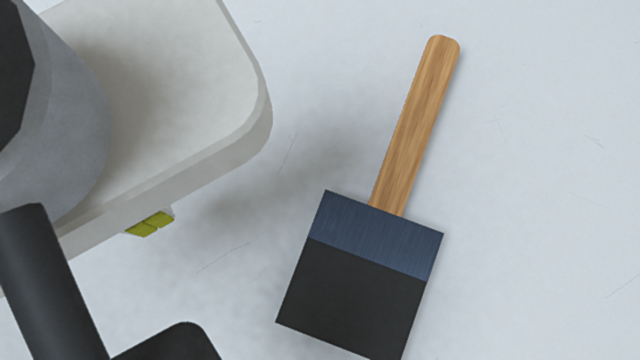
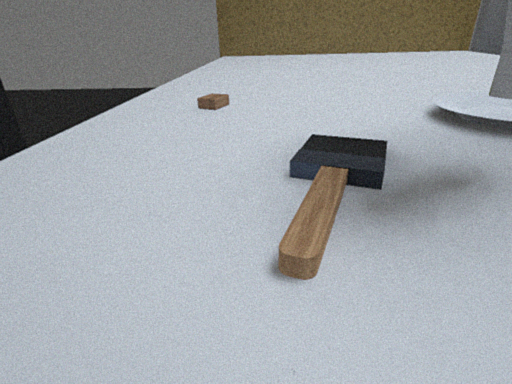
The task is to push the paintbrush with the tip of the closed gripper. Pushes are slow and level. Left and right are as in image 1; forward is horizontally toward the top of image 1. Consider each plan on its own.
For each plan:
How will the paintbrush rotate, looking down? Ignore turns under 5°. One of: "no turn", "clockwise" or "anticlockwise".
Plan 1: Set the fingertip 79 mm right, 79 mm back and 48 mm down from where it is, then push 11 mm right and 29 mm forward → no turn
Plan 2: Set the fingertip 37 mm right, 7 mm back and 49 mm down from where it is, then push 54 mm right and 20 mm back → anticlockwise
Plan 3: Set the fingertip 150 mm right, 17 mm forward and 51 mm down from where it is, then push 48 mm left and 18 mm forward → anticlockwise
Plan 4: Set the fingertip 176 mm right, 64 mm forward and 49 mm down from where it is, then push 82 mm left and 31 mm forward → anticlockwise
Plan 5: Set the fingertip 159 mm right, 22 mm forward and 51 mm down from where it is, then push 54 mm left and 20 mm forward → anticlockwise
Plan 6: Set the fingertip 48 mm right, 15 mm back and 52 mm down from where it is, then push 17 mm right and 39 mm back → anticlockwise
